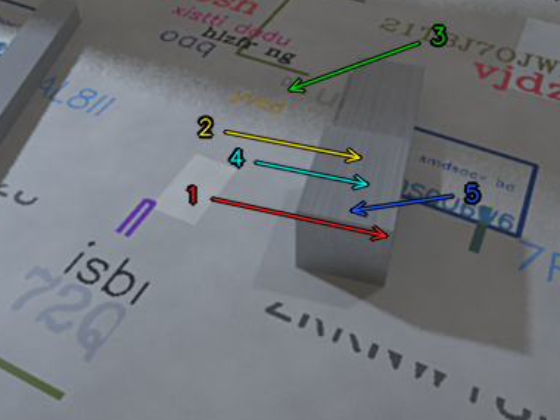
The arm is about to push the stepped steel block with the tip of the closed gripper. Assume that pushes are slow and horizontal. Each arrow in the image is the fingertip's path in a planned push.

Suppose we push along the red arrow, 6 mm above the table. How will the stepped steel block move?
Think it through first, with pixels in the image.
The push goes from (212, 199) to (385, 235).
In the image, it goes mostly right.
The center of mass is at (363, 168). Projected to the push's height, it's at (362, 180).
The push's line passes below the center of mass.
Pushing right, below the center of mass, turns it counterclockwise.
Answer: It slides, and turns counterclockwise by about 30° (seen from above).
